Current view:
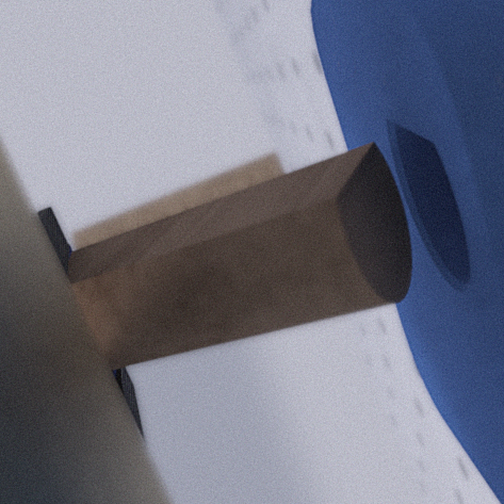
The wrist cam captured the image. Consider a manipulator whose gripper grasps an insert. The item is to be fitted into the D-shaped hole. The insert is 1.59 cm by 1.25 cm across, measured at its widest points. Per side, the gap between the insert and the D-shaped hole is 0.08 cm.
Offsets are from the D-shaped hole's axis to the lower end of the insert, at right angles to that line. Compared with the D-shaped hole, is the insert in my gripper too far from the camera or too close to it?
It's too close to the camera.
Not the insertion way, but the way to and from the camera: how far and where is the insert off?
1.8 mm too close to the camera
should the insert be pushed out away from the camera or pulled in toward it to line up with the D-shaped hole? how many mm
pushed out away from the camera, 1.8 mm
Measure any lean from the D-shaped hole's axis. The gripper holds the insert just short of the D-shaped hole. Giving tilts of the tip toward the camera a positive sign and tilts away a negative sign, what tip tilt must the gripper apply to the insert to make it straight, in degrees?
-28.3°
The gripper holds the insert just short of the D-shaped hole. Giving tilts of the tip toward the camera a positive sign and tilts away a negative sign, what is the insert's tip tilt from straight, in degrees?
+28.3°
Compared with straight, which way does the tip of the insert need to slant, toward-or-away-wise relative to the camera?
Away from the camera
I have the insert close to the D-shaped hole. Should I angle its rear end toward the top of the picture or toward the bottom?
Bottom
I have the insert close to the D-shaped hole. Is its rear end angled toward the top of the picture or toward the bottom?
Top
